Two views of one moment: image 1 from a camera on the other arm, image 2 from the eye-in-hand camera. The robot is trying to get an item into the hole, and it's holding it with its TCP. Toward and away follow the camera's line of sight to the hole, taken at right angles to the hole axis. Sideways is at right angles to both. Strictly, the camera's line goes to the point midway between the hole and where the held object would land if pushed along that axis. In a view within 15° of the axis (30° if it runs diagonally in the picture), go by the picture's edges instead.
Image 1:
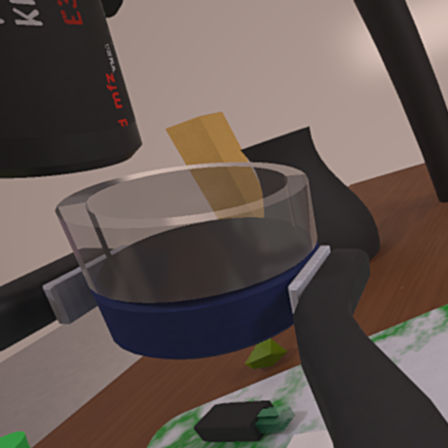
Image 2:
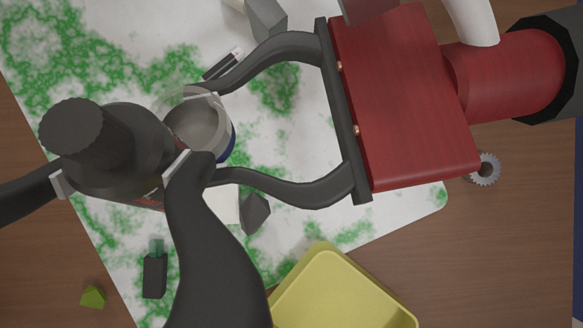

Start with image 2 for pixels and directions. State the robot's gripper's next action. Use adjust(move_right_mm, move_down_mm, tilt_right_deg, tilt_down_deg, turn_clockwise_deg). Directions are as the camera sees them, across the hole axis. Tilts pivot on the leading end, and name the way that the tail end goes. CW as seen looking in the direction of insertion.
adjust(0.0, -27.4, 0, 2, 0)
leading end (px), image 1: (54, 160)
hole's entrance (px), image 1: (196, 187)
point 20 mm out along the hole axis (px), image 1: (159, 60)
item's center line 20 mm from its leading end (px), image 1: (4, 34)
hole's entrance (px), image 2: (185, 121)
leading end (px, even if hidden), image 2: (176, 180)
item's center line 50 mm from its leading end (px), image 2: (87, 134)
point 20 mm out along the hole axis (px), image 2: (165, 101)
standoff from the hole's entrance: 3.3 mm
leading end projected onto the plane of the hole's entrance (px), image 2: (179, 181)
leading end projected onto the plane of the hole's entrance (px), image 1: (62, 178)
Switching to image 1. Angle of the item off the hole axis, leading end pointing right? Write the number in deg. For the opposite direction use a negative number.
-1
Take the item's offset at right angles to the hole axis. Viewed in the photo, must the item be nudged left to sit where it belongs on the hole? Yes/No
No
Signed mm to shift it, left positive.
-18.0 mm
